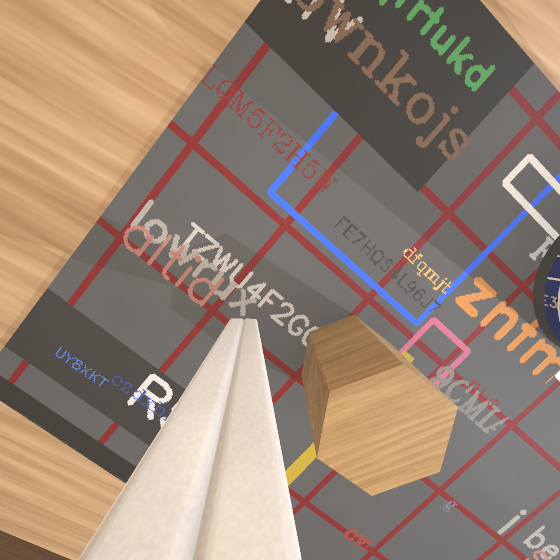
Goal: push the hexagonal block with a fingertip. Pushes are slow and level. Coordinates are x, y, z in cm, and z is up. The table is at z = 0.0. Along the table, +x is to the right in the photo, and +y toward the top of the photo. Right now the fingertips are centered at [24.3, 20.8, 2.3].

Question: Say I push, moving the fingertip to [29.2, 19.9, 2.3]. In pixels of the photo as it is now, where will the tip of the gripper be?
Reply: [387, 353]

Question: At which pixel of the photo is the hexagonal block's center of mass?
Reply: [361, 387]

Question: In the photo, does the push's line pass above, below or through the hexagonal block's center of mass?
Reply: Above it

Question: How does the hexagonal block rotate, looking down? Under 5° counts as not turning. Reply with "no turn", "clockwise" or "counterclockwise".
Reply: clockwise

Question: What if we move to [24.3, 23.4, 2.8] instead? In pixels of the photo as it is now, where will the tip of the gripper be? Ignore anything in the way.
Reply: [240, 254]

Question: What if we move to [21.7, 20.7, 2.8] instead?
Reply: [160, 341]
